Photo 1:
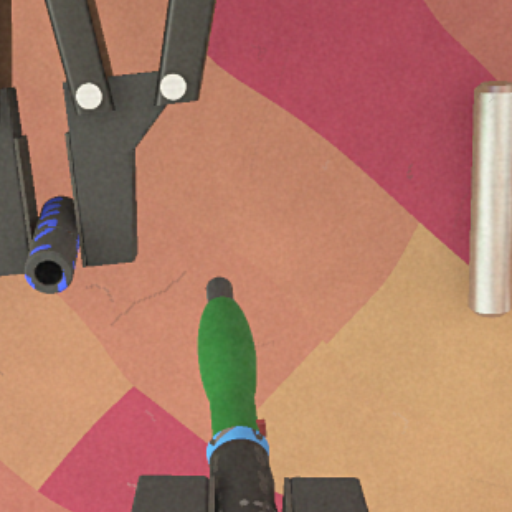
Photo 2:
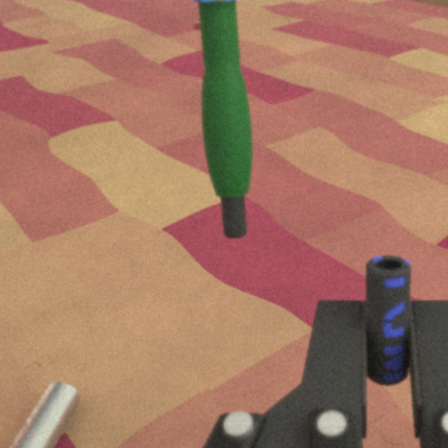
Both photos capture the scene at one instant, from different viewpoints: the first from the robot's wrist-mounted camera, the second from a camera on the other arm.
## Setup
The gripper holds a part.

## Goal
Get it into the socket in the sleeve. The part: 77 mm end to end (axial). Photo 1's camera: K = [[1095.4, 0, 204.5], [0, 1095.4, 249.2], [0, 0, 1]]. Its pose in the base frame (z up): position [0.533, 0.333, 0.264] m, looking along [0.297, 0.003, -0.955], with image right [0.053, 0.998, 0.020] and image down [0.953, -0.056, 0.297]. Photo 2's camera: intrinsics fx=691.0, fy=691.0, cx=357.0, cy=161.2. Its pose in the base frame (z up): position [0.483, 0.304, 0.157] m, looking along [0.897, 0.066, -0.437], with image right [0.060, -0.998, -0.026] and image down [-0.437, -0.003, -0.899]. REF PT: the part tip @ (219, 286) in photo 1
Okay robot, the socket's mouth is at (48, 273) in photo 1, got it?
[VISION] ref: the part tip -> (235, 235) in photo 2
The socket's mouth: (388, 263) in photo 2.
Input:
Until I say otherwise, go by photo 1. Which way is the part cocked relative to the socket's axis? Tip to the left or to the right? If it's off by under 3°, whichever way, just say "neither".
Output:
neither

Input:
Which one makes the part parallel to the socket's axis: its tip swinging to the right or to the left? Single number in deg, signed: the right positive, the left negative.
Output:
2

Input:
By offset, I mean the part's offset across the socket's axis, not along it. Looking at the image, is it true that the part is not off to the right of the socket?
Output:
No

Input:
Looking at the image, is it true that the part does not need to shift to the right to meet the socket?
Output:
Yes

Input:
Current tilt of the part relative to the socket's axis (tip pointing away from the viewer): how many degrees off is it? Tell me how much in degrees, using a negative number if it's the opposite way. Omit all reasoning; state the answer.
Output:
-1
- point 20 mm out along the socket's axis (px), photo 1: (34, 333)
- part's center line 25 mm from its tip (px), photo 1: (228, 370)
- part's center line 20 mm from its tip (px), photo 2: (227, 134)
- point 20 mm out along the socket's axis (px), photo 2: (389, 162)
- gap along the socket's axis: 4 mm
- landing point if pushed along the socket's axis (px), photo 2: (236, 255)
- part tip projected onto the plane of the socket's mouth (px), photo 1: (218, 274)

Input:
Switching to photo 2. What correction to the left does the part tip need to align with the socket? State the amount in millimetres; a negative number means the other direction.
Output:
-29

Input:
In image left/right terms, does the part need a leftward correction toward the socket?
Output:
No
